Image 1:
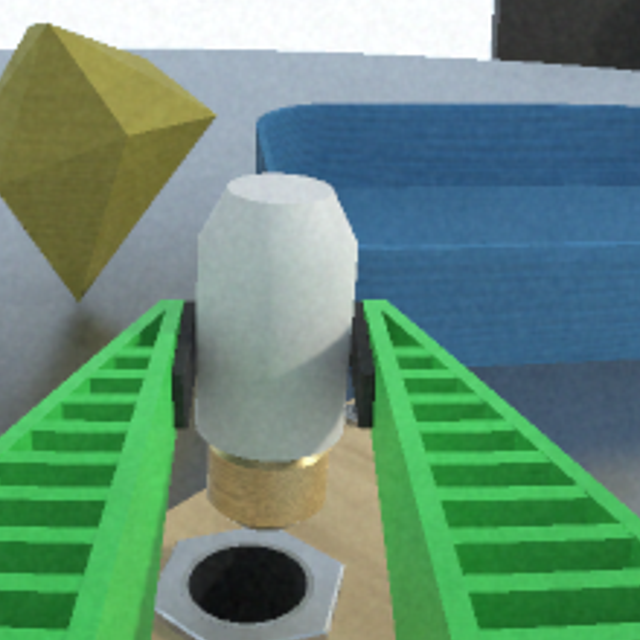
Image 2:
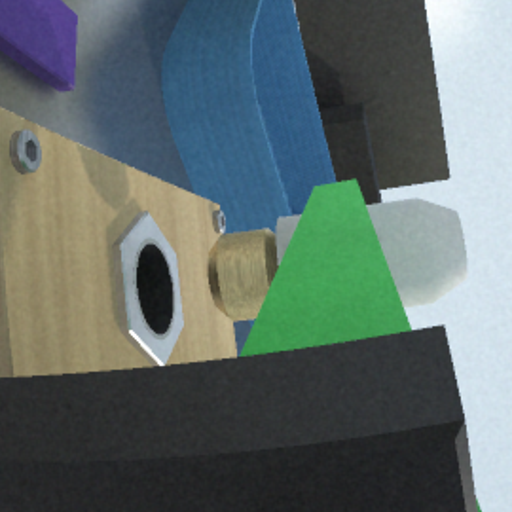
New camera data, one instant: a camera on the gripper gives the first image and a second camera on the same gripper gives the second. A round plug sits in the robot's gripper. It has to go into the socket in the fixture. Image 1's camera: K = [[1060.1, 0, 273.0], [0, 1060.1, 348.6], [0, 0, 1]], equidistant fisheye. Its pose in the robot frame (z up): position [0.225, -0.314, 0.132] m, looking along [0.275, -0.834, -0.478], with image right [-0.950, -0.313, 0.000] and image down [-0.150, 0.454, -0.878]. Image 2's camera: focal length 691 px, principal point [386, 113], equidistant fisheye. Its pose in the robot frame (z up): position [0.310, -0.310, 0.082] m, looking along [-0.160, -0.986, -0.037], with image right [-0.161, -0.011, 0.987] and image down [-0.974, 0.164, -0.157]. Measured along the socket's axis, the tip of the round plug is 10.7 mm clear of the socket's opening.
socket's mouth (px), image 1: [247, 583]
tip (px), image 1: [265, 507]
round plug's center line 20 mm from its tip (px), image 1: [271, 383]
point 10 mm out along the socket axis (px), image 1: [246, 529]
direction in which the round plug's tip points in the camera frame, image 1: [-0.04, 0.90, 0.43]
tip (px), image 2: [216, 279]
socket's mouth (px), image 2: [155, 288]
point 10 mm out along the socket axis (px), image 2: [204, 283]
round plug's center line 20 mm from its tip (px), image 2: [318, 266]
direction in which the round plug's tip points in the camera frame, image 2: [-0.99, 0.15, -0.03]
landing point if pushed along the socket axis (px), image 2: [165, 284]
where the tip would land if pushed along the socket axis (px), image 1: [265, 564]

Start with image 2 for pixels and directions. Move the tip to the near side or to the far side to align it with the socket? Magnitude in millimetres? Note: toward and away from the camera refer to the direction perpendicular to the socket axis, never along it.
5.0 mm to the near side

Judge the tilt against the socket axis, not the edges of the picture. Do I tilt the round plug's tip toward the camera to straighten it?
No.

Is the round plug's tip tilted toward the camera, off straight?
Yes.
